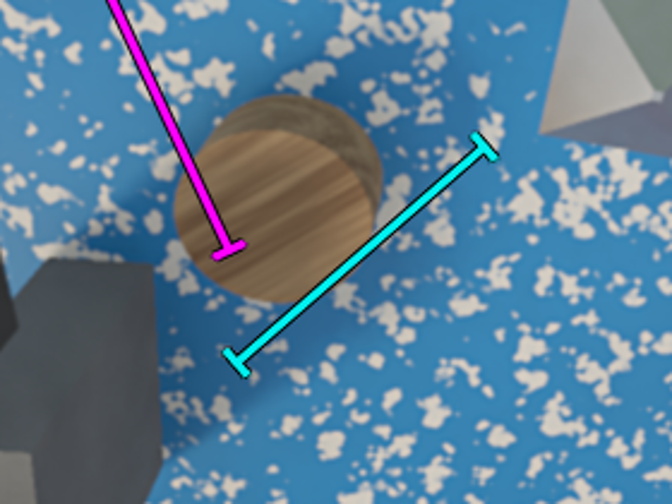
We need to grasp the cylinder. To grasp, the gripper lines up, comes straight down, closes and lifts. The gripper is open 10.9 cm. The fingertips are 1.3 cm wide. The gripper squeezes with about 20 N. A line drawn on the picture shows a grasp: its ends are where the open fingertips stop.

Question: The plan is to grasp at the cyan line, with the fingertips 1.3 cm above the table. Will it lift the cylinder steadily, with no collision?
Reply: No.
